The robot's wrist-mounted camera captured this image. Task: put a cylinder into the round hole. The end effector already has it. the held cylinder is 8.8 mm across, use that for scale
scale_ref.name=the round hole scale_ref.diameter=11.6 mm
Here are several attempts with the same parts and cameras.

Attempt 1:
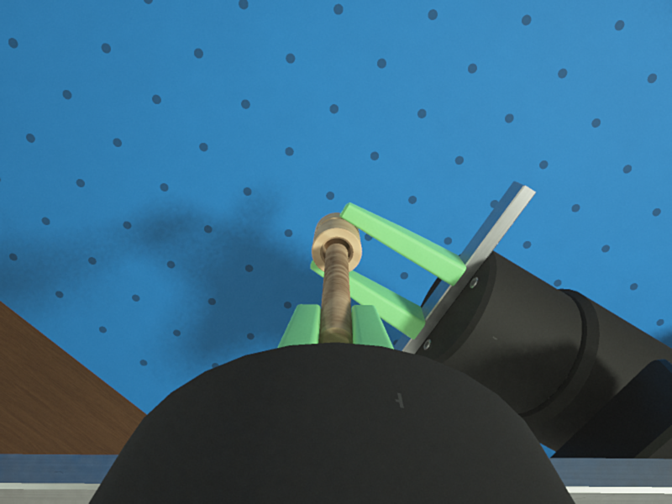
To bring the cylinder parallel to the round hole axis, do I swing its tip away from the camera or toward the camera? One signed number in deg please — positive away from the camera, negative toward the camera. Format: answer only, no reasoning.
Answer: 0
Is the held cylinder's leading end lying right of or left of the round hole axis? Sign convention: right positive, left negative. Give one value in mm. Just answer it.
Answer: 0.0
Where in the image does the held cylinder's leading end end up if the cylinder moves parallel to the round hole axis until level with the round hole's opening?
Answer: (336,252)
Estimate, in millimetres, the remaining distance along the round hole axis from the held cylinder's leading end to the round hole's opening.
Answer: 0.7 mm

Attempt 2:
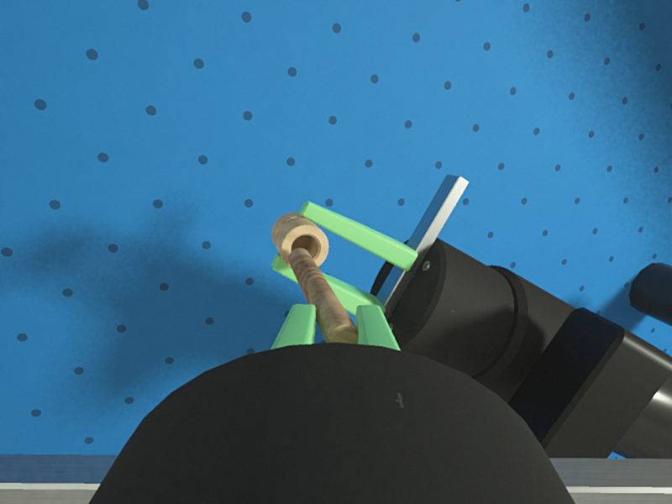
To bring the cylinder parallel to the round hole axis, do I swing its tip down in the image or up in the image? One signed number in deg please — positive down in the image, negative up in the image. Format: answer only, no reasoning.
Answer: 0
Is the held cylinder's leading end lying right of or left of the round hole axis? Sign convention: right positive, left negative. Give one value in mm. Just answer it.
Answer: -3.9
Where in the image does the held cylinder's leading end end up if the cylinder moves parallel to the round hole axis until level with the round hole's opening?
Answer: (296,253)
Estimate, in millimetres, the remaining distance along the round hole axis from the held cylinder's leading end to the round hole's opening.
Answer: 5.7 mm

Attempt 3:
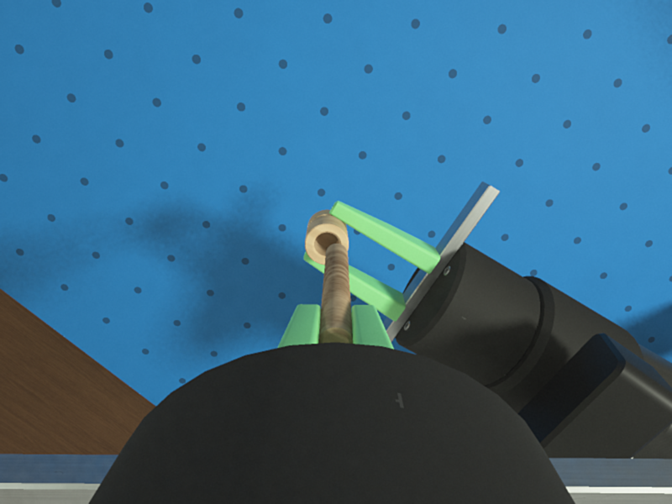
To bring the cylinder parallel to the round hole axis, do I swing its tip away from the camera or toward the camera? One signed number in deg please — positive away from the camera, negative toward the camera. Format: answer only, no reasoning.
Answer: -1
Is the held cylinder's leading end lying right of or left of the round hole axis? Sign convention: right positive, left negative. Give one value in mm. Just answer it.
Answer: 4.2
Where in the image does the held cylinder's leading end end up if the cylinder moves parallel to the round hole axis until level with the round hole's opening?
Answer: (335,234)
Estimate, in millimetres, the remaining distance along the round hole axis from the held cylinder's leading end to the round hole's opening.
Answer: 23.8 mm

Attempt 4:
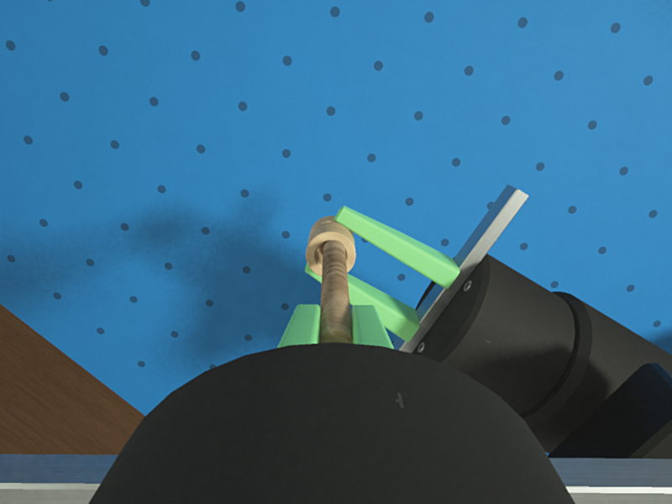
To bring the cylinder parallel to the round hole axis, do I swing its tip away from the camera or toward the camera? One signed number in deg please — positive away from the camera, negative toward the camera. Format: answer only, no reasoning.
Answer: 2
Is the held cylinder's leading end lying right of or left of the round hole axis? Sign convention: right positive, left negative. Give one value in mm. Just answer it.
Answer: 1.2
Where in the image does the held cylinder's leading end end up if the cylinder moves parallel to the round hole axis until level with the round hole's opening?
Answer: (334,248)
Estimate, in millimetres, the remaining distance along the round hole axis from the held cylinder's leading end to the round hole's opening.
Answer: 1.0 mm

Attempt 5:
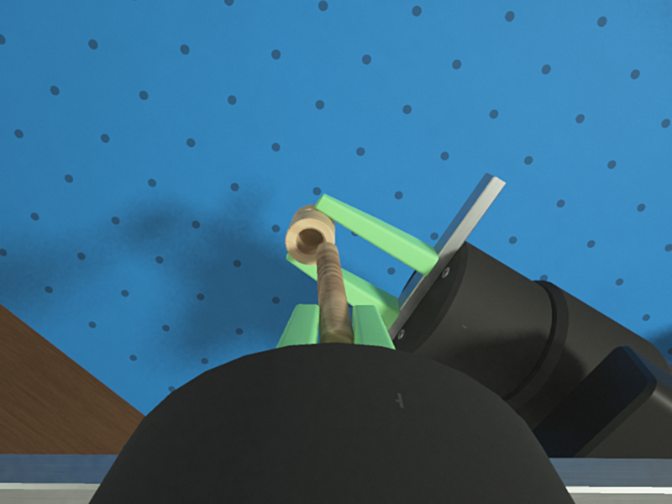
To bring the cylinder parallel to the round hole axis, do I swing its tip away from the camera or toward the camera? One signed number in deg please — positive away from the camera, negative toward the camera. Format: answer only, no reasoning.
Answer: 0
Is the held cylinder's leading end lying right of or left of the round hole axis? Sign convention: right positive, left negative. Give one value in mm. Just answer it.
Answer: 7.3
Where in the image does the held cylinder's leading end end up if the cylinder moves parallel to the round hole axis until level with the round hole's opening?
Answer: (327,247)
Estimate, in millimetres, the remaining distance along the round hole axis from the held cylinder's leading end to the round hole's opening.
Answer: 4.4 mm
